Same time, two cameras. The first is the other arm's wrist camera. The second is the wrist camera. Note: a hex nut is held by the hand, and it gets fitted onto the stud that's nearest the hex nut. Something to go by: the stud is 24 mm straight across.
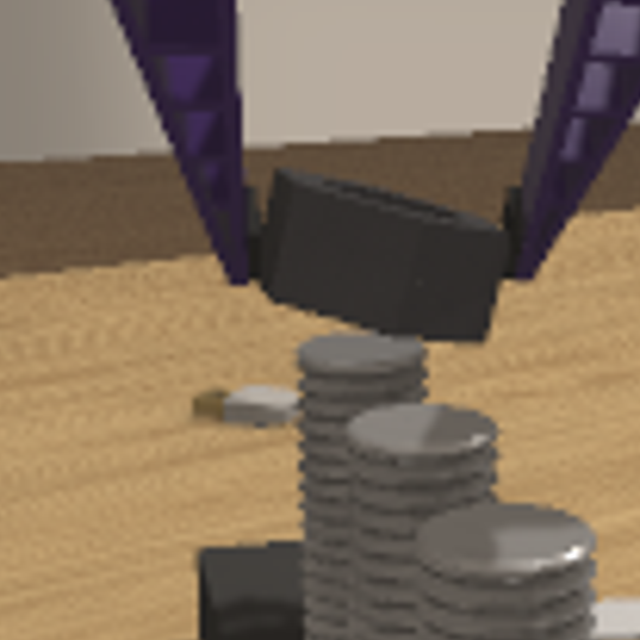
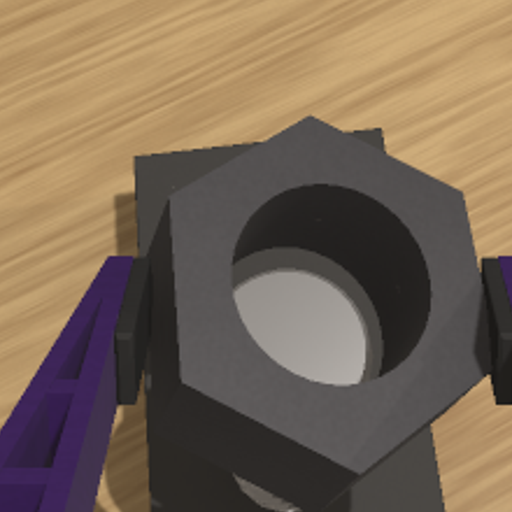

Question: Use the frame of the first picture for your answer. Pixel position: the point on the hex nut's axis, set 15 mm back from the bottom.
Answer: (386, 230)
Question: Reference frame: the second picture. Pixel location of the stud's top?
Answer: (286, 350)
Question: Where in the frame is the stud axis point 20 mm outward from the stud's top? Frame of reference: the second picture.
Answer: (283, 305)
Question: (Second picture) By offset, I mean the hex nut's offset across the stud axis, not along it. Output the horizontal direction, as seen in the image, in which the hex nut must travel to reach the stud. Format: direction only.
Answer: left
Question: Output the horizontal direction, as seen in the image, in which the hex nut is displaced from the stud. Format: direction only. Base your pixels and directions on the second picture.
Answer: right
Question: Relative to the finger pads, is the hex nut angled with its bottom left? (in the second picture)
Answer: yes
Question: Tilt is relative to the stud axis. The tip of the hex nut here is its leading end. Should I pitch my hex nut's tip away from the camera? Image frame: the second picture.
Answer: Yes.
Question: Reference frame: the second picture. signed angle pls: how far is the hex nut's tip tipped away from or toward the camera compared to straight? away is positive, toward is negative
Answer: -3°
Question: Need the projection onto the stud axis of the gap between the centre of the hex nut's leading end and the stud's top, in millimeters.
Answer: 6.3
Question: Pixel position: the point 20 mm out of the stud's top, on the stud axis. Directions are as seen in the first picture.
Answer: (360, 235)
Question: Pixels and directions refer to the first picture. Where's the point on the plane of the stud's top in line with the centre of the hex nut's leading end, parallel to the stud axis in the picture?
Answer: (367, 346)
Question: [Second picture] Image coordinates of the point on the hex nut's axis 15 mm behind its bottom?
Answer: (321, 295)
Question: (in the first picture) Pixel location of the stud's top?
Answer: (361, 346)
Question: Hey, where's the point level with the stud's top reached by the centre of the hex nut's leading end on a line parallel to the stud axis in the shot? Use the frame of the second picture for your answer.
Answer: (293, 349)
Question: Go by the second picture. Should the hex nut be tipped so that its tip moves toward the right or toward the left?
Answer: Its tip should move toward the right.
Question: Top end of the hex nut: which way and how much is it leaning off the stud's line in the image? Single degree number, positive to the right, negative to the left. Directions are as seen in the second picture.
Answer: 15°
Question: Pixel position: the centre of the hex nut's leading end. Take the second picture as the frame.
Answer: (292, 336)
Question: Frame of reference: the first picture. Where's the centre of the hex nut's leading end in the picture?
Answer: (366, 312)
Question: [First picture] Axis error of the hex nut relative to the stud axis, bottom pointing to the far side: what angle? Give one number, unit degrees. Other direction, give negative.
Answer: -5
